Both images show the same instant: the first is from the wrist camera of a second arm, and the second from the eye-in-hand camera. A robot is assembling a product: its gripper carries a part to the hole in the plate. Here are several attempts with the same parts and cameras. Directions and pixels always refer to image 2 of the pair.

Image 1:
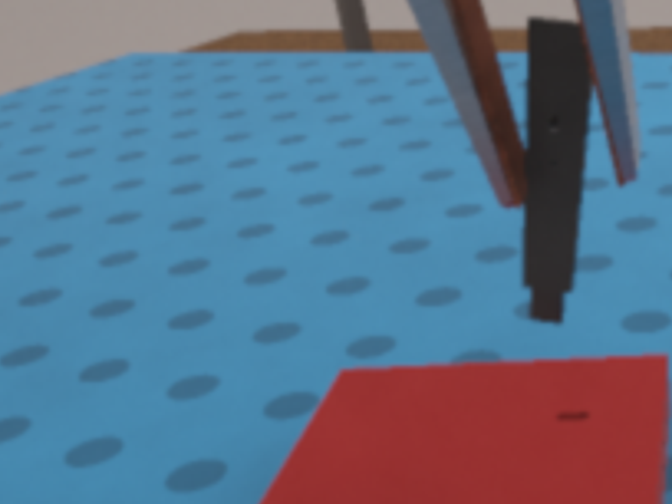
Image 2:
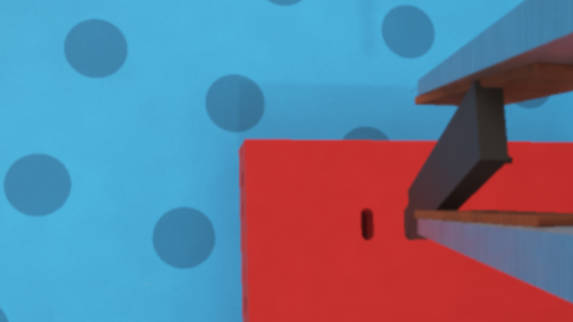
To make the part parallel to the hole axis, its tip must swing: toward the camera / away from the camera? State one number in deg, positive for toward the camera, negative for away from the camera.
2
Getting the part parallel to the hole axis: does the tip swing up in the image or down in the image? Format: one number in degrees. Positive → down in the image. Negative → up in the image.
-11
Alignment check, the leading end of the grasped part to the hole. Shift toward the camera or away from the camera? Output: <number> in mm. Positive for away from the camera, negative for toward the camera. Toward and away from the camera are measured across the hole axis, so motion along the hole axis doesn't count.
-1

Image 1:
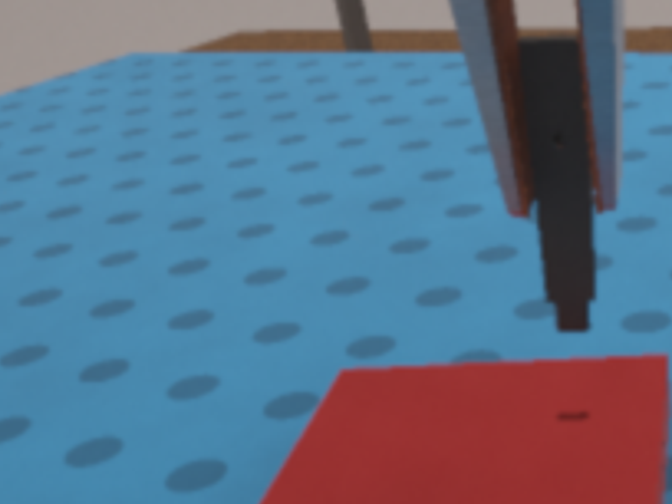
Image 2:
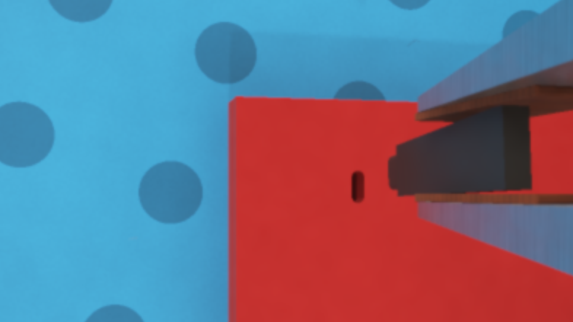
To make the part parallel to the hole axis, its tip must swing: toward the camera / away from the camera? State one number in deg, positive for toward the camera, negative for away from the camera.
1
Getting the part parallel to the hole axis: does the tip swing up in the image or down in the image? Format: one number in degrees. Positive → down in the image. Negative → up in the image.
-2
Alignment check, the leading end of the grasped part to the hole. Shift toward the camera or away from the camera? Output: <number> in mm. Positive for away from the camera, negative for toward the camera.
-2

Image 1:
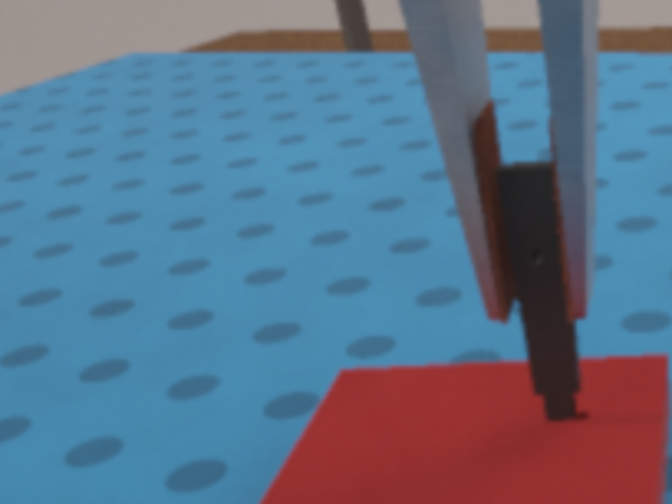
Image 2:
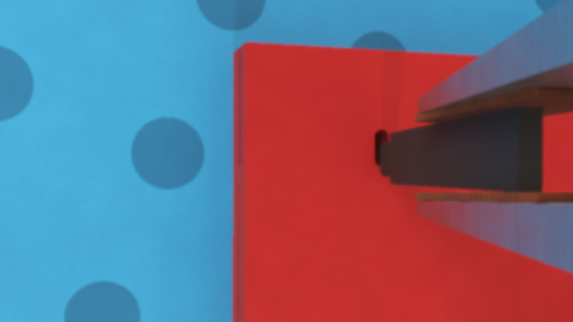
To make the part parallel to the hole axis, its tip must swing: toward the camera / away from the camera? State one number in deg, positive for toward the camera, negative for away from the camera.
0
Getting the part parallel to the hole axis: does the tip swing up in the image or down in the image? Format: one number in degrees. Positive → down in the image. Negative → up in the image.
0
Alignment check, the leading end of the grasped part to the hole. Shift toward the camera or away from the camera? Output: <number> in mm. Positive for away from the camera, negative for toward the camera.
-1

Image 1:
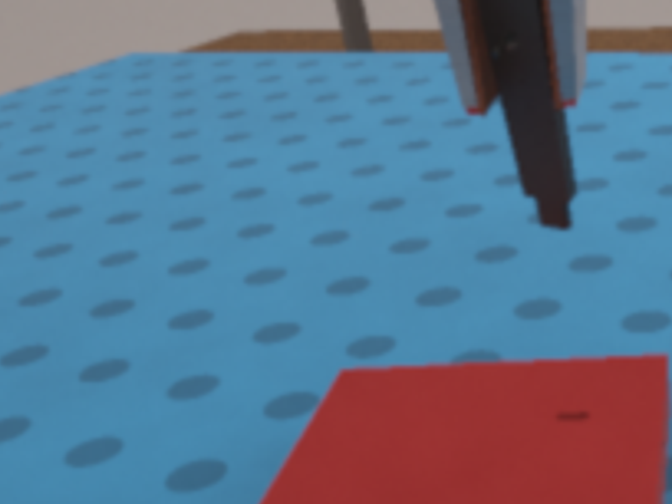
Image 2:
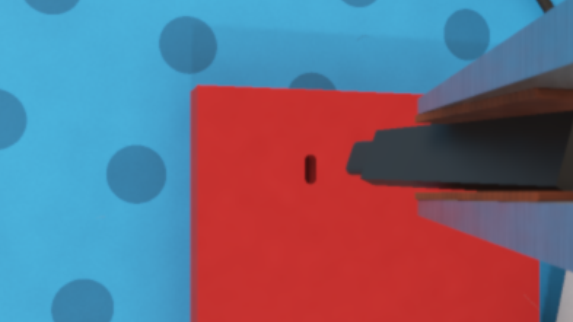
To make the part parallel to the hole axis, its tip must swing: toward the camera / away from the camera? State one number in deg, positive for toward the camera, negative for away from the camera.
-16
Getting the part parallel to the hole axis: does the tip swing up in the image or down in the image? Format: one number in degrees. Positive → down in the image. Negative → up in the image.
3
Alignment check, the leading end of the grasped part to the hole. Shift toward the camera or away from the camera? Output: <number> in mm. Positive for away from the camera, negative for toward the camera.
3

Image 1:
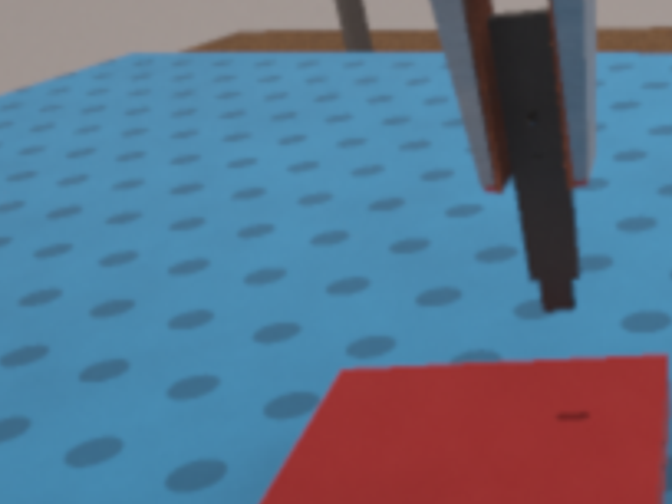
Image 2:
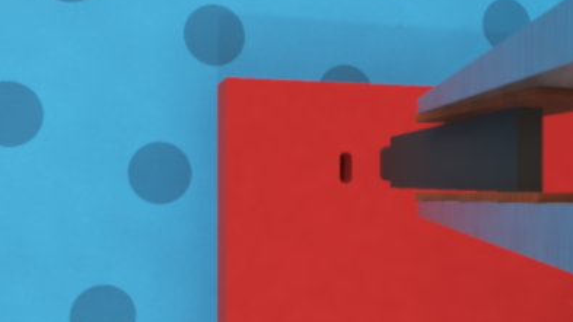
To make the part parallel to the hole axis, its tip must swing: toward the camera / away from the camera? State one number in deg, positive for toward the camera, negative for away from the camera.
0
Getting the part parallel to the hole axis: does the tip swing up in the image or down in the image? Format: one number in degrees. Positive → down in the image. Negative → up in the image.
0
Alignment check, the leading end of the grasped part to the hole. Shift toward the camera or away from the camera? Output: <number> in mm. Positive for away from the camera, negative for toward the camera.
0

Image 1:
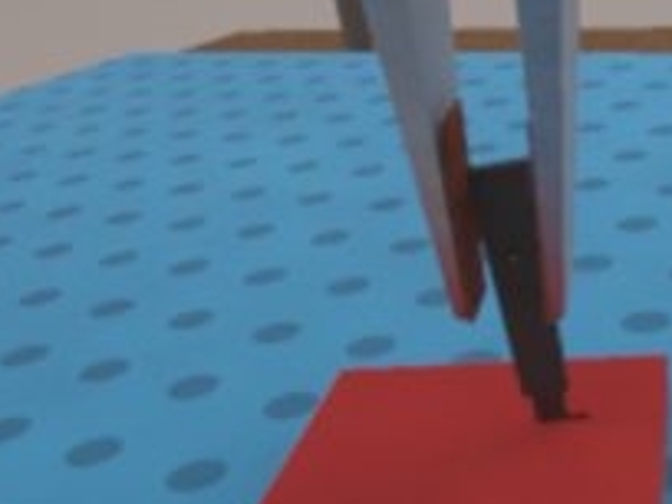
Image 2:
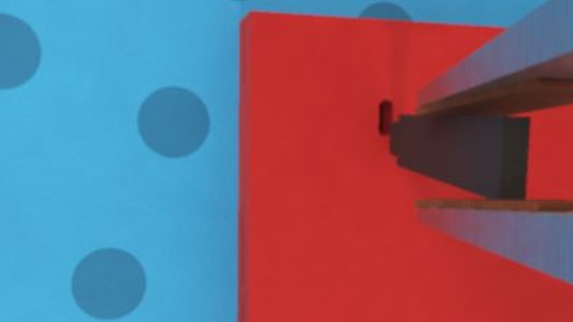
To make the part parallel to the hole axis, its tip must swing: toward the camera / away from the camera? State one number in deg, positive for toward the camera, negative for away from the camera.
4
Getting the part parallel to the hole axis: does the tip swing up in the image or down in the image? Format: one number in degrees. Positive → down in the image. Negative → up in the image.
4
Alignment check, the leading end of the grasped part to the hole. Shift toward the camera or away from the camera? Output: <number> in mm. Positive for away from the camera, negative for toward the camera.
-1
